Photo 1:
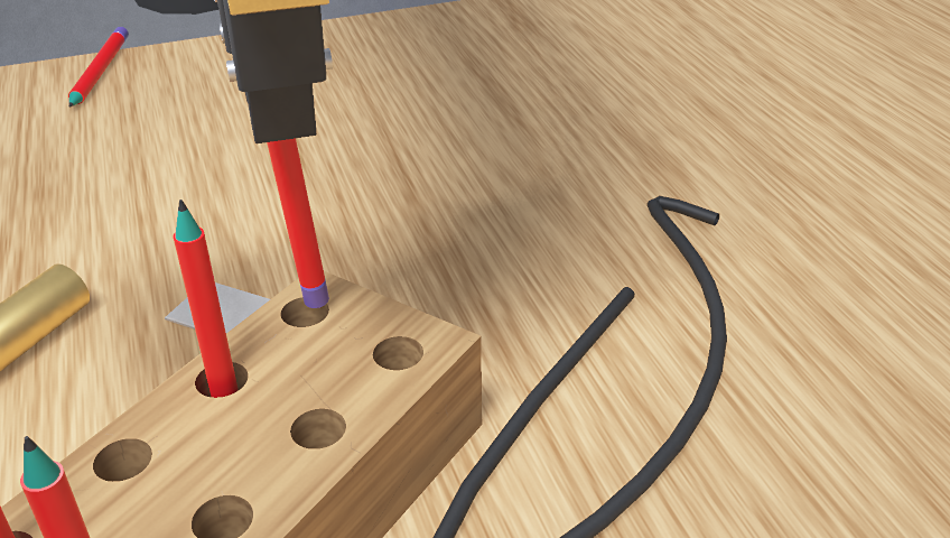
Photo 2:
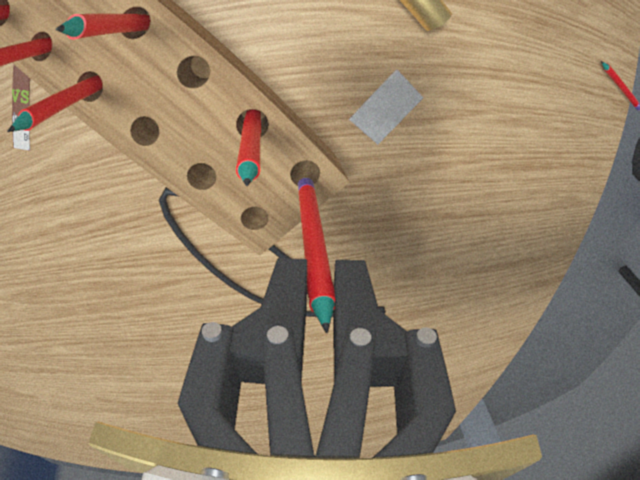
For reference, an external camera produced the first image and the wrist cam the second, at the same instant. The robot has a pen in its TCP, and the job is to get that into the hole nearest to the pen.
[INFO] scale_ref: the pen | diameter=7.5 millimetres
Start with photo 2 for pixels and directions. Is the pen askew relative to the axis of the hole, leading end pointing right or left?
Right
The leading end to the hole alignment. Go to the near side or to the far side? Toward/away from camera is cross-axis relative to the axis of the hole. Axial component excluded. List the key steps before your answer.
Photo 2: leading end at (305, 184), hole at (305, 174)
Photo 1: leading end at (317, 301), hole at (304, 311)
Let g be the gap along the axis, d the offset away from photo 2's camera, and s the offset to the right in photo 2
s ≈ -1.1 mm
In photo 2 it looks 4.8 mm out along the axis: 0.45 g + 0.9 d + 0.01 s = 4.8
In photo 1 it looks 2.3 mm out along the axis: 0.78 g + 0.17 d + 0.6 s = 2.3
Solving: g = 3.0 mm, d = 3.9 mm
Final answer: Near side
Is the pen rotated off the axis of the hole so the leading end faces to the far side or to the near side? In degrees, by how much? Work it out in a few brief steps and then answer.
Leading end at (305, 184)
50 mm back along its center line: (314, 244)
If it were straight, that would be at (323, 250)
The difference has a component of 8.4 px to the near side
At about 2.24 px/mm, that's 8.4 / 2.24 = 3.8 mm
Its tail end leans asin(3.8 / 50) = 4° that way, so its leading end points to the far side
Final answer: Far side, 4 degrees
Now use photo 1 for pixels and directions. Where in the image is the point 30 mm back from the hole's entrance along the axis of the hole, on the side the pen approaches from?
(292, 229)
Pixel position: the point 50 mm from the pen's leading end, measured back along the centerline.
(286, 164)
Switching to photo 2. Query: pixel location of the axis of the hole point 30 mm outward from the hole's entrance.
(314, 206)
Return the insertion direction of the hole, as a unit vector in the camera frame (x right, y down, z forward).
[-0.13, -0.61, 0.78]
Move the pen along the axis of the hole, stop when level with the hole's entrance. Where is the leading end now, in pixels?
(304, 181)
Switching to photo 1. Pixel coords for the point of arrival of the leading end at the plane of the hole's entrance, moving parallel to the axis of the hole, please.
(318, 309)
